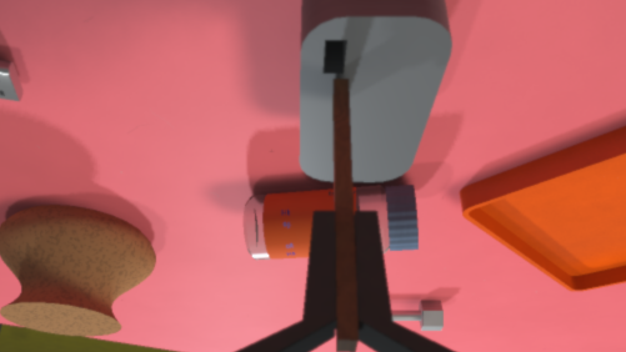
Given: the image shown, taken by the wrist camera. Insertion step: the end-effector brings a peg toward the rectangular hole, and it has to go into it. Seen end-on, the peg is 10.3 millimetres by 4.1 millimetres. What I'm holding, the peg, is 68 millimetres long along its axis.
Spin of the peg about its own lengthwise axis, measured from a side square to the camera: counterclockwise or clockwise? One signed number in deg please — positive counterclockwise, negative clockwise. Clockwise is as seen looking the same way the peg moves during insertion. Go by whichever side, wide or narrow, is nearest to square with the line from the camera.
-2.6
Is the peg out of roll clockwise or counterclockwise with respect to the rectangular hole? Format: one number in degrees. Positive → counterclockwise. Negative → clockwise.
2.5
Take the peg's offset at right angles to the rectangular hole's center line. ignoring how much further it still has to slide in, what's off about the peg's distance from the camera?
it's too far
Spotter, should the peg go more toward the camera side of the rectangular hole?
Yes
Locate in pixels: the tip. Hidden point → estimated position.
[340, 92]
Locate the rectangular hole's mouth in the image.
[334, 57]
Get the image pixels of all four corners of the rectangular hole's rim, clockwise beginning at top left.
[324, 39], [347, 39], [343, 73], [322, 73]
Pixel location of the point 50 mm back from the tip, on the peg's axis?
[344, 266]
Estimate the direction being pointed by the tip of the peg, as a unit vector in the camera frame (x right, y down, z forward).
[0.03, -0.88, 0.47]
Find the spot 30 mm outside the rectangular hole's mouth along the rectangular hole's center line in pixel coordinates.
[336, 157]
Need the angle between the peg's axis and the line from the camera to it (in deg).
48.7°
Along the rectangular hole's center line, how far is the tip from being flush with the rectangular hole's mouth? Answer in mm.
1.9 mm
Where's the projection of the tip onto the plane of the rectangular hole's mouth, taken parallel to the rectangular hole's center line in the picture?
[340, 86]
